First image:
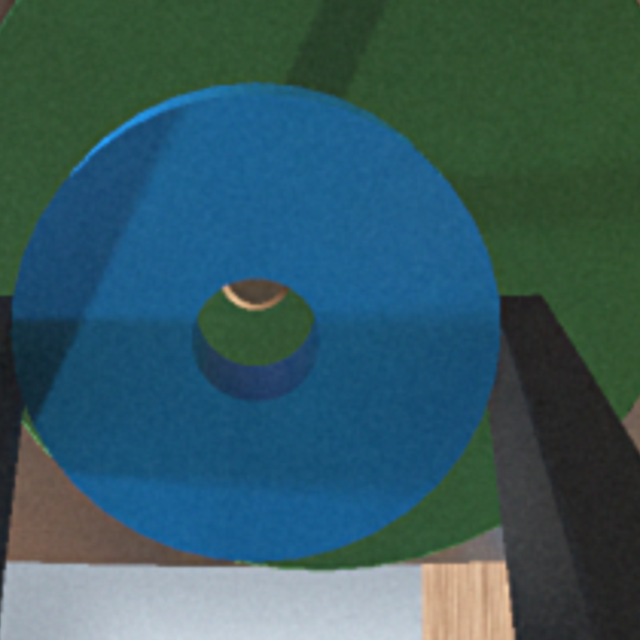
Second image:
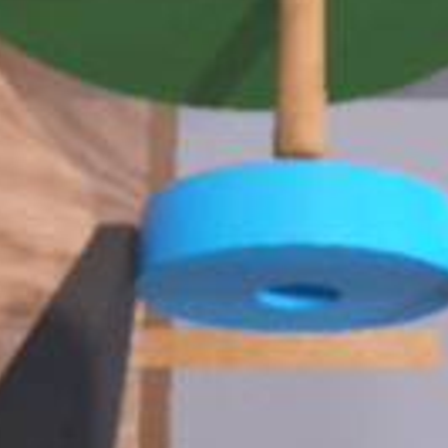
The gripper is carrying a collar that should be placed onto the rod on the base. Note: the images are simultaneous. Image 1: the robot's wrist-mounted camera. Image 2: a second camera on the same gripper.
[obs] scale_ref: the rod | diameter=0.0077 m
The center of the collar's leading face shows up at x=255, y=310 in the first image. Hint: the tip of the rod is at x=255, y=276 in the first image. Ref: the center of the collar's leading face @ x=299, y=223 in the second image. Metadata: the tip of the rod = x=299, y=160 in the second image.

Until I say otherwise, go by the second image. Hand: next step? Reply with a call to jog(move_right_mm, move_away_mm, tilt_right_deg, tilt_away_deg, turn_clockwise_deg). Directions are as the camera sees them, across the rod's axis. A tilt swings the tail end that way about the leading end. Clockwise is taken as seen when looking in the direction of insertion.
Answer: jog(0.0, 0.8, 0, 0, 0)

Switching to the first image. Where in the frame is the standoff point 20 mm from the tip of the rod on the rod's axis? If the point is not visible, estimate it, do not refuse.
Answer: x=255, y=330

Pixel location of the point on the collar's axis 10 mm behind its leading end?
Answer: x=256, y=339

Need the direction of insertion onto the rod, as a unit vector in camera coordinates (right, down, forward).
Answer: [0.00, -0.15, 0.99]

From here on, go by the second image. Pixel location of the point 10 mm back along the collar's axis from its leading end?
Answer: x=299, y=292

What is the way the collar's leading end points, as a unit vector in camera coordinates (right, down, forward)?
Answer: [0.00, -0.90, 0.44]

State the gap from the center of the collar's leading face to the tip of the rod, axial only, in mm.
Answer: 10.1 mm

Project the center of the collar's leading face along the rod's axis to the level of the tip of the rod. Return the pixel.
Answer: x=299, y=157

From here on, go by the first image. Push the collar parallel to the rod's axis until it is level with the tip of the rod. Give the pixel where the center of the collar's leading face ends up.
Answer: x=255, y=284
